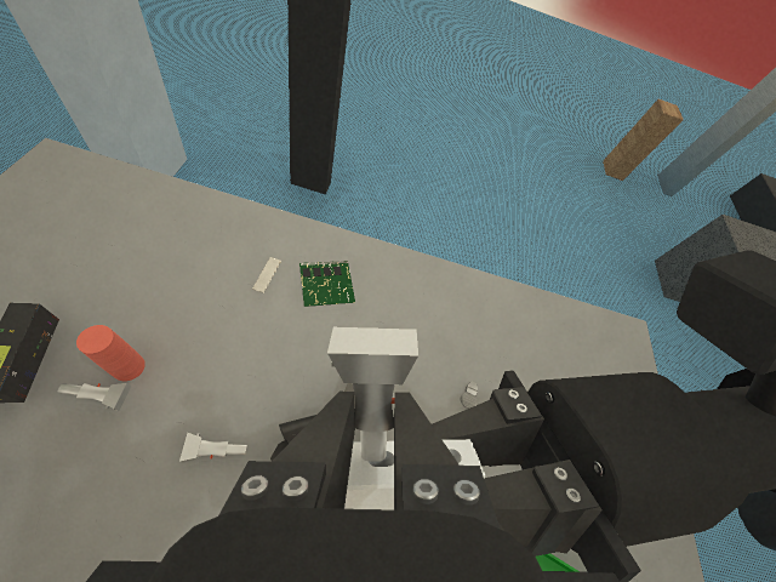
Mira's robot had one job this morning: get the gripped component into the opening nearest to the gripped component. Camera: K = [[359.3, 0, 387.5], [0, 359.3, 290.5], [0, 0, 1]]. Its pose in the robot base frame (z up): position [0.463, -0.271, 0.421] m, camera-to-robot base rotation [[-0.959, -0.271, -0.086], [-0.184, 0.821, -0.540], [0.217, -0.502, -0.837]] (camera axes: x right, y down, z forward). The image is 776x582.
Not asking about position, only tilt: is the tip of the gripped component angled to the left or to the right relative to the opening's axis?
Right

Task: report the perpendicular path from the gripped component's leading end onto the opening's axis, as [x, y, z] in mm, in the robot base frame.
[-3.3, 0.0, 0.2]

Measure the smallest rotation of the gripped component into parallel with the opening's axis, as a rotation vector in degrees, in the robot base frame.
[2, -10, -5]

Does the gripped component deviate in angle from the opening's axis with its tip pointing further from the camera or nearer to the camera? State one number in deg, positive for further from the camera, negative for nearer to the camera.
4

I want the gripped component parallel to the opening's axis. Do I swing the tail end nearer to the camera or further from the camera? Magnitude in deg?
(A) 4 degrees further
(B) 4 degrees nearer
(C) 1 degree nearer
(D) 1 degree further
A

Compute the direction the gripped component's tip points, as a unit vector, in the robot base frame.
[-0.25, 0.40, -0.88]

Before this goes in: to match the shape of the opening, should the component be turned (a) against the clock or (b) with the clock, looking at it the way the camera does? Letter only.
a

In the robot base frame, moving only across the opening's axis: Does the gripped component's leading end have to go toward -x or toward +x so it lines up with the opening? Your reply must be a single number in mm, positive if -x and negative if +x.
3

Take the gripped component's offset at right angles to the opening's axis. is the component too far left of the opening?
yes

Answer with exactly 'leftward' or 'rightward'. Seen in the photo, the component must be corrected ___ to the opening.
rightward

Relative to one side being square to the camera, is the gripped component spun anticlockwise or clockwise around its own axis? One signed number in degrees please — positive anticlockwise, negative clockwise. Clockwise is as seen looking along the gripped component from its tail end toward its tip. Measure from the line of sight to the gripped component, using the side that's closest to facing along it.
-3

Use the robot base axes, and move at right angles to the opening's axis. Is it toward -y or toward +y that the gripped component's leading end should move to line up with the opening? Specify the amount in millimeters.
0 mm
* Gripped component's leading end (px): (373, 455)
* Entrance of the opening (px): (381, 458)
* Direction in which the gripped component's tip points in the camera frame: [-0.02, 0.84, 0.54]
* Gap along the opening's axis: 1 mm
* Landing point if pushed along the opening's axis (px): (373, 456)
